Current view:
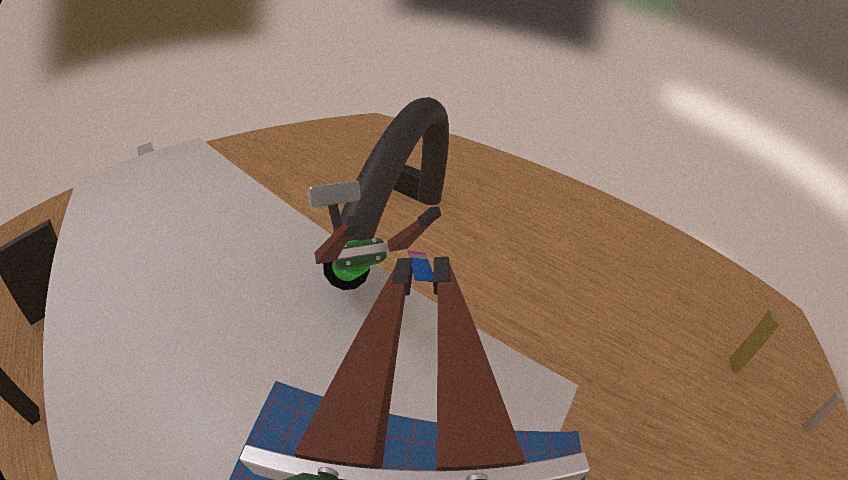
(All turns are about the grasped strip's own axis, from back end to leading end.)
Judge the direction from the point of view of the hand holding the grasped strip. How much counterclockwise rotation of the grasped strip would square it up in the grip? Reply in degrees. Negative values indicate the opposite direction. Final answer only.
14
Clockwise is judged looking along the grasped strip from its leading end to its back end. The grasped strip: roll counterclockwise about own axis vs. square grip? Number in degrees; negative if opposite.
14
